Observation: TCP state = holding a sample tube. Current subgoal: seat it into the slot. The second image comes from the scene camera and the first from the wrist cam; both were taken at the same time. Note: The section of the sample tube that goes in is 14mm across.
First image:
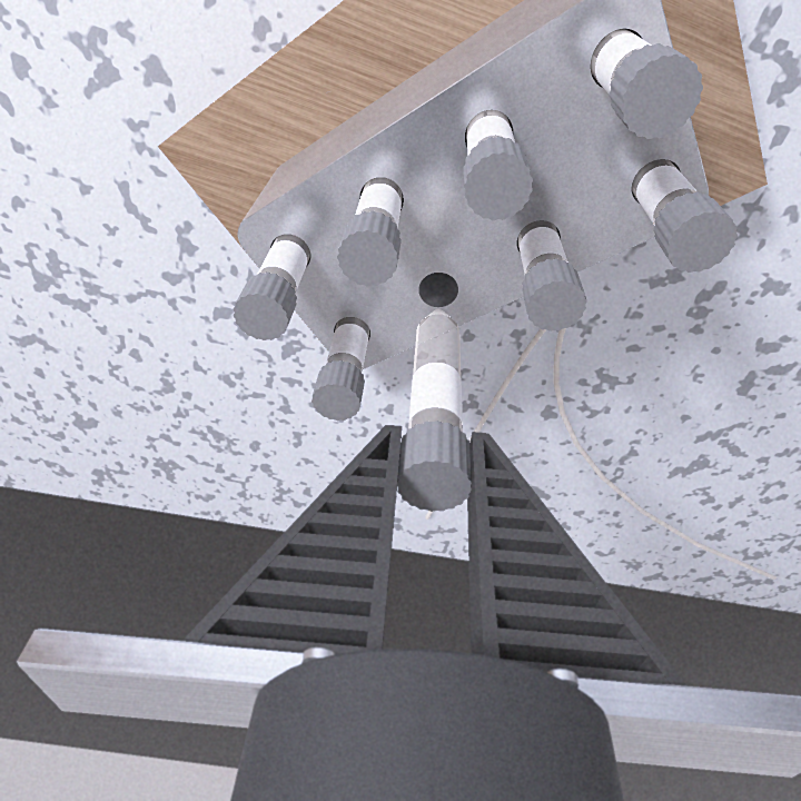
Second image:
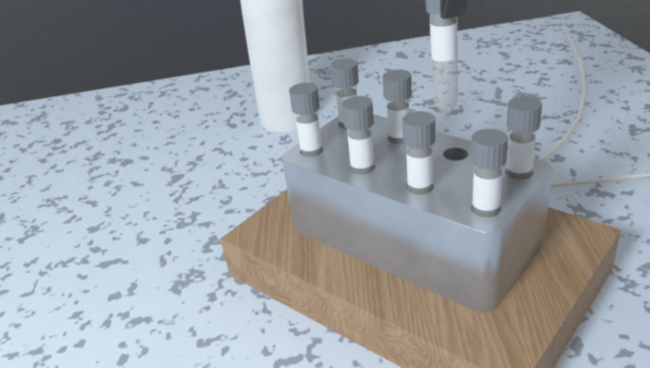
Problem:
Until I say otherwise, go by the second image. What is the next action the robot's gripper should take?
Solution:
Shift the sample tube 5.7 mm right and 3.1 mm farther from the camera. Then guide it straight in.
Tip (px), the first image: x=438, y=313
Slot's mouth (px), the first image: x=438, y=290
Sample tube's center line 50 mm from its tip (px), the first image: x=436, y=407
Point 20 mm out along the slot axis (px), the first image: x=437, y=318
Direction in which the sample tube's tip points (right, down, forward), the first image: [0.07, -0.63, 0.77]
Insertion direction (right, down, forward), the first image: [0.07, -0.66, 0.75]
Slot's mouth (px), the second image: x=455, y=154
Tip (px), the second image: x=446, y=118
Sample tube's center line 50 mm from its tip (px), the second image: x=443, y=36
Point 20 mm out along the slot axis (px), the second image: x=456, y=125
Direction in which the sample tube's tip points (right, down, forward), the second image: [0.14, 0.81, 0.57]
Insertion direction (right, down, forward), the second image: [0.10, 0.82, 0.56]
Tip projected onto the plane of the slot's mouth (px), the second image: x=445, y=156
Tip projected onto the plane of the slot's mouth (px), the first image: x=439, y=275

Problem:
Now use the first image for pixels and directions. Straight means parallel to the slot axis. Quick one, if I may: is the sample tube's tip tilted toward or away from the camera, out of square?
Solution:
Away

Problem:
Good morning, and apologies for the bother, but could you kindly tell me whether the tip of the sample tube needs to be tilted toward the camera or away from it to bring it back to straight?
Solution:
Toward
